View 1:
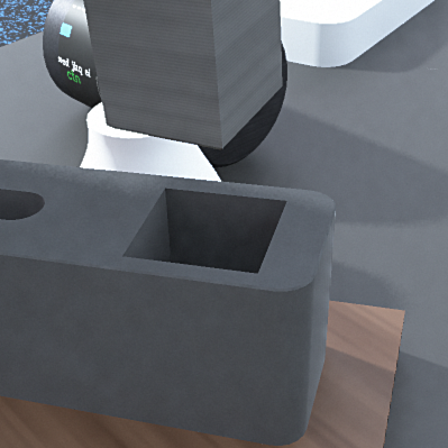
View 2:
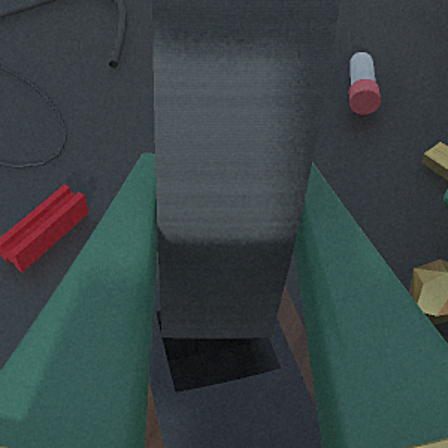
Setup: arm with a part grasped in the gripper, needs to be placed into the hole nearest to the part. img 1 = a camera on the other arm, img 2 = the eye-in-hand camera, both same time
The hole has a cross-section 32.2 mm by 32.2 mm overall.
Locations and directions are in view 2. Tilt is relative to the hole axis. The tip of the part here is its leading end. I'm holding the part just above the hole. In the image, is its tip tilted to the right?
No

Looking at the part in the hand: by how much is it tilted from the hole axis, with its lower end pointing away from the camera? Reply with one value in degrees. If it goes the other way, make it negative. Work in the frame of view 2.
1

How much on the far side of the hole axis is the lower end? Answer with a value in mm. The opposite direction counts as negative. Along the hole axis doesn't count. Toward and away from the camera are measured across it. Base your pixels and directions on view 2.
-1

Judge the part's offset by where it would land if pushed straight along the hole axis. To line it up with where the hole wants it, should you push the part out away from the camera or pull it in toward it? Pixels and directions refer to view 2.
Push out

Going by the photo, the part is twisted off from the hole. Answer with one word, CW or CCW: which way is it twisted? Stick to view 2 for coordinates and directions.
CW

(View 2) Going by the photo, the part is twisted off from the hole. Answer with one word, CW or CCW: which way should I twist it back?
CCW

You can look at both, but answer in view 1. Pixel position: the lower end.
(195, 110)

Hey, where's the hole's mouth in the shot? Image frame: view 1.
(207, 227)

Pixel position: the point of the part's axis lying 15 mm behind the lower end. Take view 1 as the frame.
(189, 43)

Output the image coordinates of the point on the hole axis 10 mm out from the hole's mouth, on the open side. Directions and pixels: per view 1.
(206, 190)

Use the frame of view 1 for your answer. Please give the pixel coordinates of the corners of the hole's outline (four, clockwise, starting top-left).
(165, 188), (287, 200), (258, 273), (122, 256)

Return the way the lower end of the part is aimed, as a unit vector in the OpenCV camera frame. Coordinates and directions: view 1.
[0.10, 0.73, 0.68]

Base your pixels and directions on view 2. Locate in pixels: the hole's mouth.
(215, 340)

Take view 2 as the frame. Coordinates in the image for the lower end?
(215, 298)

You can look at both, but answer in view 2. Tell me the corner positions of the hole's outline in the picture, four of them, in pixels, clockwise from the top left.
(155, 311), (251, 291), (281, 368), (175, 392)

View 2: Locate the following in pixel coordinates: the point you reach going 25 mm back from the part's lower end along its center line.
(220, 249)

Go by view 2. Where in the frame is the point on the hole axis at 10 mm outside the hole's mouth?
(215, 326)

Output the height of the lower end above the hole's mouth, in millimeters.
30

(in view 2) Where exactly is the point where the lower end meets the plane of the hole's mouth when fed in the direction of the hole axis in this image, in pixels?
(217, 343)

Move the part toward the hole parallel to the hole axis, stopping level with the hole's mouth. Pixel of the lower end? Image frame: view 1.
(201, 227)
